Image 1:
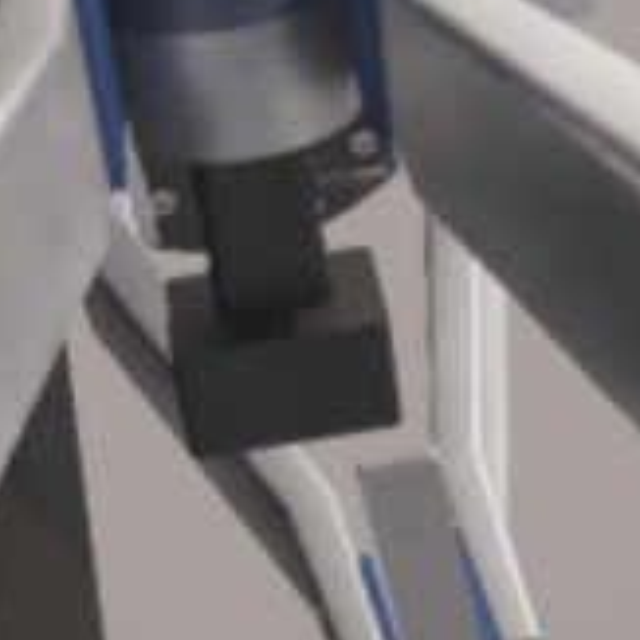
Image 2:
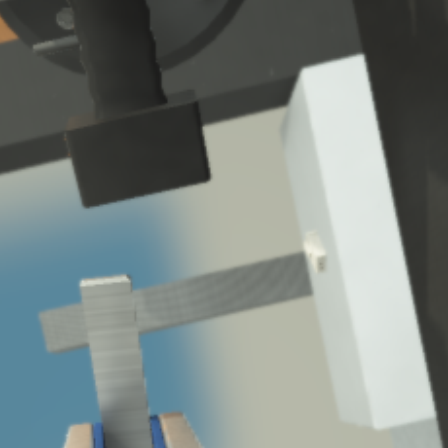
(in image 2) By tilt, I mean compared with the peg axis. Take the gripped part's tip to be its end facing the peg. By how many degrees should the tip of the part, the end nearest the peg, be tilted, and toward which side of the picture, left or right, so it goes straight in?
5° to the left

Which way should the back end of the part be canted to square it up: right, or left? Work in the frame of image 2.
It should be canted right.

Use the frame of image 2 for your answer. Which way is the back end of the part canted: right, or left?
It's canted left.

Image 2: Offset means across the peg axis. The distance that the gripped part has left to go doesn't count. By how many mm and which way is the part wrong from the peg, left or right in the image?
7.7 mm right

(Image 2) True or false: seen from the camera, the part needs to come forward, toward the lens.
True
